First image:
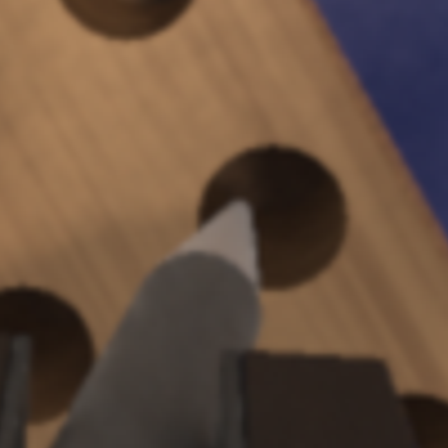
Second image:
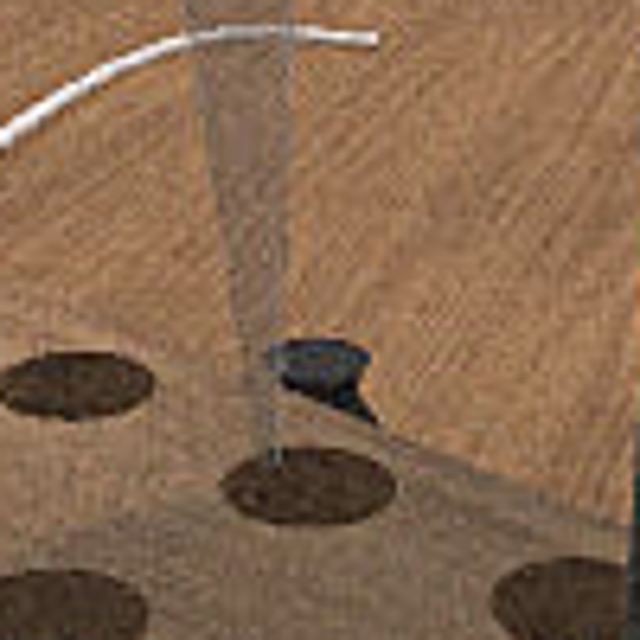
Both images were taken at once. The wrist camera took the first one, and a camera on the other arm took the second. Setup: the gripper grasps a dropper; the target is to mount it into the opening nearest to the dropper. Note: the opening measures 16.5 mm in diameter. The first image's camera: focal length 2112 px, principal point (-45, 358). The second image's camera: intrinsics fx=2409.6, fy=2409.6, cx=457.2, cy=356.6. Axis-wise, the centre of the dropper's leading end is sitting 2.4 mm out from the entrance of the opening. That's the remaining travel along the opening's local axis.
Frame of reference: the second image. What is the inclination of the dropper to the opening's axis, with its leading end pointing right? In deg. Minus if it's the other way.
3
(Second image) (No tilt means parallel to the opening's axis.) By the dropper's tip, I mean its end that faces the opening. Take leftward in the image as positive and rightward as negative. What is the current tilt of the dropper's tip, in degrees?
-3°
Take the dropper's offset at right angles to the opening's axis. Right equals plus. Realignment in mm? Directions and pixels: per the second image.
3.8 mm
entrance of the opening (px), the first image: (272, 218)
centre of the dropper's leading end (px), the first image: (239, 210)
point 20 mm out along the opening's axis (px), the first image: (273, 252)
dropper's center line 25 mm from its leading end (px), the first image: (222, 253)
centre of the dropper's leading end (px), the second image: (268, 462)
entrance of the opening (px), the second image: (309, 486)
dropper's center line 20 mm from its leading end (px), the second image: (256, 265)
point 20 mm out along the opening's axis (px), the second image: (310, 290)
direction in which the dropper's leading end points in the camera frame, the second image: [0.02, 0.90, 0.44]
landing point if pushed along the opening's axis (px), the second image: (268, 485)
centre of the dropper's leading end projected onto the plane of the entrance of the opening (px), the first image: (239, 207)
